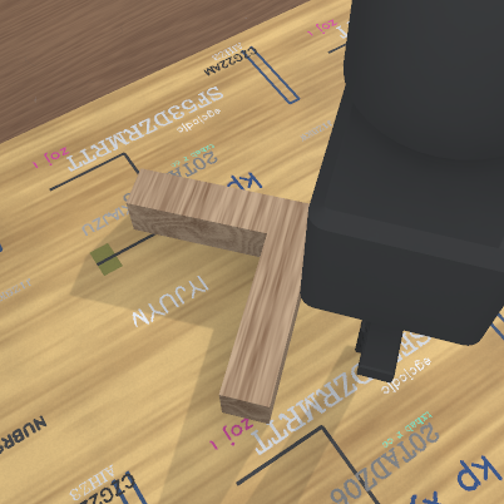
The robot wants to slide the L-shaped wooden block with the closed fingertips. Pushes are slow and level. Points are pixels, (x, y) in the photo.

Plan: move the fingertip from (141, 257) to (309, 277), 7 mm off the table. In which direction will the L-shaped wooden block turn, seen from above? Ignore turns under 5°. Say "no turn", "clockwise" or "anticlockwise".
no turn
